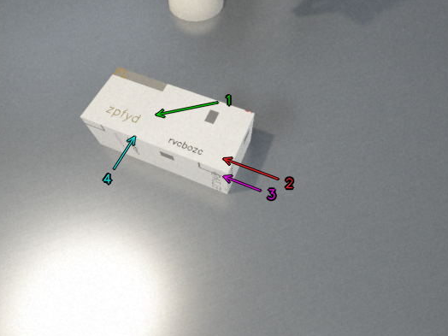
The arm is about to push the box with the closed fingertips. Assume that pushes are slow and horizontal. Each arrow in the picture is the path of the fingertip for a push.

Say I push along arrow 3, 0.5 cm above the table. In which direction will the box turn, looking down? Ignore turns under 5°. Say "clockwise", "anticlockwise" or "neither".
neither
